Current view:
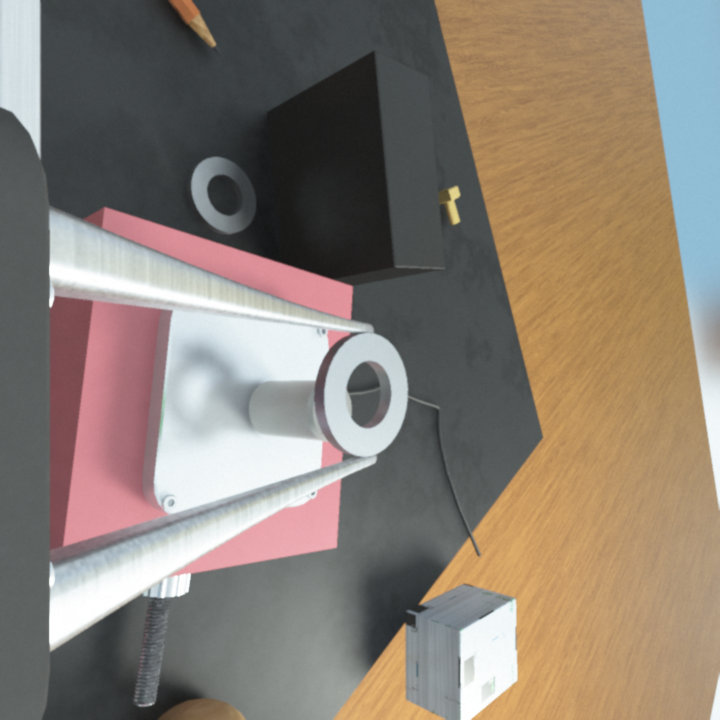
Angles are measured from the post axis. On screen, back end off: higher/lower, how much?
Lower, 2°
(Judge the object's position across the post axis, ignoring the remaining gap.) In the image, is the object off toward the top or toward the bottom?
Top
